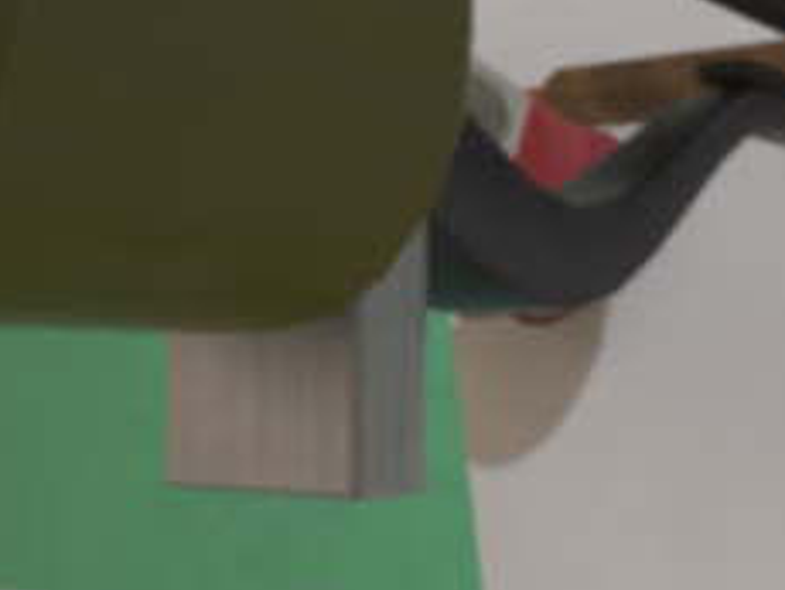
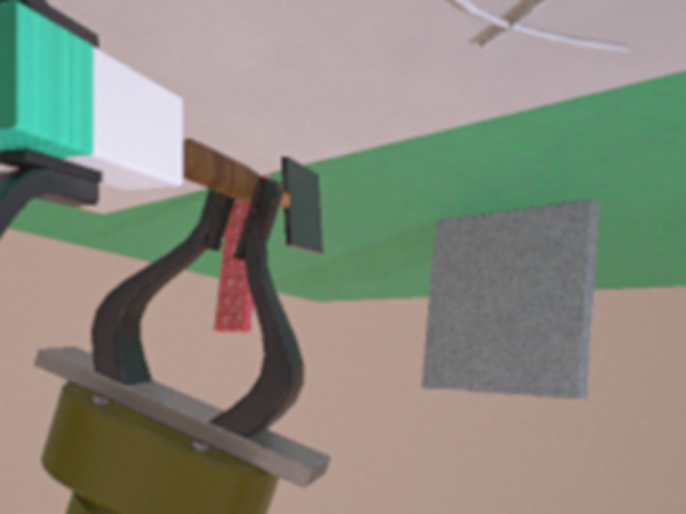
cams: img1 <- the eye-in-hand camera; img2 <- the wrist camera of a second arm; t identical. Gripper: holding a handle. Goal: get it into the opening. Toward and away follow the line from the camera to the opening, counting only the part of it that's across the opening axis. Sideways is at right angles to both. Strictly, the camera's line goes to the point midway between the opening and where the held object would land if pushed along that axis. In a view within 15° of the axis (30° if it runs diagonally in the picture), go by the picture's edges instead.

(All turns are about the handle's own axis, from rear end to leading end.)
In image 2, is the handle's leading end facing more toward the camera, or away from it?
toward

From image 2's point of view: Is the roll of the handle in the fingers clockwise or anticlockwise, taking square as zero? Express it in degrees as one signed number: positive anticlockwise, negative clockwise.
22

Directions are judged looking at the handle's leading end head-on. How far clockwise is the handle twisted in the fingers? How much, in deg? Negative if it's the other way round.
-22
